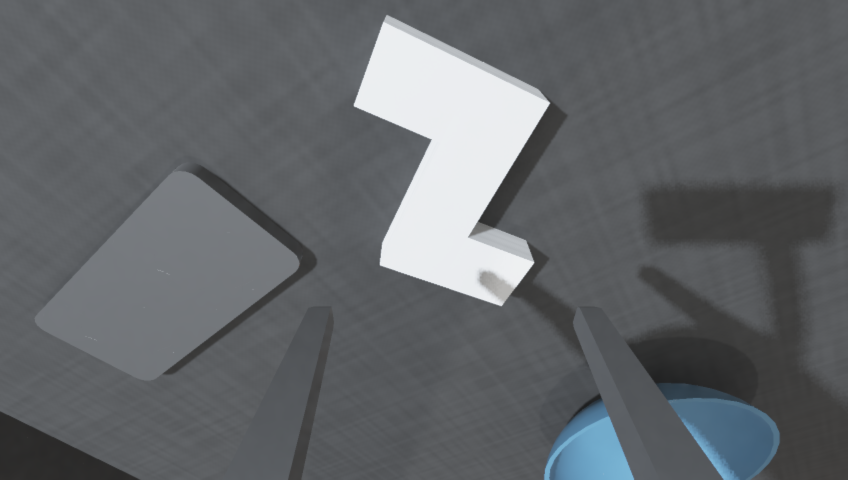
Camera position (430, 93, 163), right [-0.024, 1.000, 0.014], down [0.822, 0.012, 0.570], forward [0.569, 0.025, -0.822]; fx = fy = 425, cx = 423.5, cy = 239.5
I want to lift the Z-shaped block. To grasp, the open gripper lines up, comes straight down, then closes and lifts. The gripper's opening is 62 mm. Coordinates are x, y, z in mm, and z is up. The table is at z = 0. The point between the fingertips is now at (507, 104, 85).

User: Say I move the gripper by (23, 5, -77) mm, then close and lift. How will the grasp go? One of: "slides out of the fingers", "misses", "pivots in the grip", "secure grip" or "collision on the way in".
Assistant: secure grip
